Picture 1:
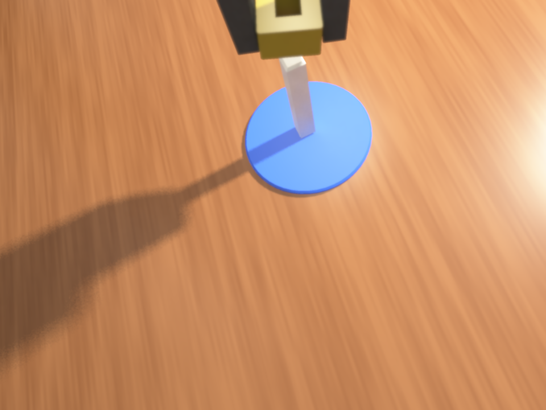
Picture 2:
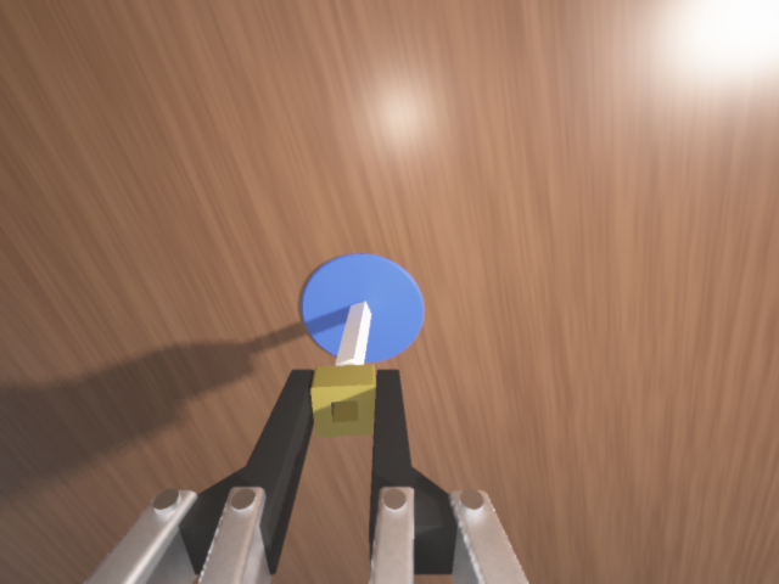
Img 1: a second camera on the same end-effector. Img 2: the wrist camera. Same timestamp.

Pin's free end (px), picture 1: (291, 58)
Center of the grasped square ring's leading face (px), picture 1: (289, 35)
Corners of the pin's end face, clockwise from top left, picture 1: (281, 56), (295, 50), (301, 60), (287, 67)
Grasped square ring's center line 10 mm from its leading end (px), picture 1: (288, 8)
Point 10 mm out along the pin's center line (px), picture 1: (287, 37)
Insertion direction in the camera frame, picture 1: [0.17, 0.35, 0.92]
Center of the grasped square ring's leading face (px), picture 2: (345, 389)
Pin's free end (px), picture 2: (348, 371)
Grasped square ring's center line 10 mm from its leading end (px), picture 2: (344, 410)
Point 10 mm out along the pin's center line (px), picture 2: (344, 389)
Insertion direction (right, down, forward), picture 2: [0.03, -0.42, 0.91]
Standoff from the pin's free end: 10.2 mm
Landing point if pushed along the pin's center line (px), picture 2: (349, 369)
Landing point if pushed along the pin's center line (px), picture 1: (293, 57)
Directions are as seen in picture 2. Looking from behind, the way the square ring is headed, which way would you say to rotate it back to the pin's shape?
Counterclockwise.
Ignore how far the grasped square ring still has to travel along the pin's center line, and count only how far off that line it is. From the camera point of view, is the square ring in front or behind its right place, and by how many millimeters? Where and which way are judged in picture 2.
In front, 0.6 mm
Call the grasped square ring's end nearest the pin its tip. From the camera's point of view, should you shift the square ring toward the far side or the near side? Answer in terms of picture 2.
The far side
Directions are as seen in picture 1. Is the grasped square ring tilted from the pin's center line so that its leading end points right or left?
Left
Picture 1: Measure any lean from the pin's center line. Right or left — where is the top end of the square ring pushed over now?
It is pushed over to the right.
